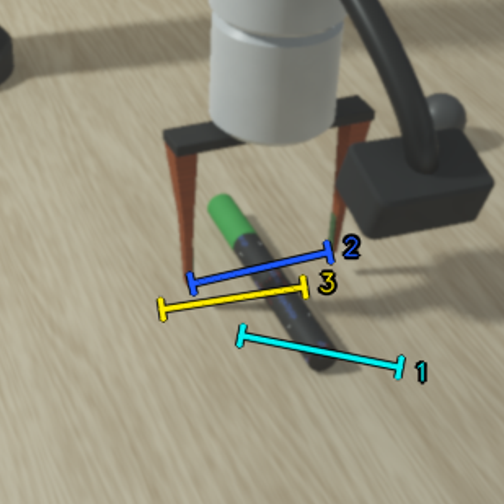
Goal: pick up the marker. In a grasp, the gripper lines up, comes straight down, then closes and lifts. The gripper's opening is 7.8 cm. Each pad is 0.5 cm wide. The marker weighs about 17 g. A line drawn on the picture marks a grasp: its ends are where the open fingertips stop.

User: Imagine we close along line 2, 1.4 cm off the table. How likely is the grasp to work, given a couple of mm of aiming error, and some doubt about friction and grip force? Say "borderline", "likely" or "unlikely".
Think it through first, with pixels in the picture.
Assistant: Open fingertips: (191, 283) and (328, 252)
Way in: clear.
The fingers overlap it by 0.2 cm from their tips.
They meet a corner or a slope.
That's too steep for friction to hold.
Answer: unlikely
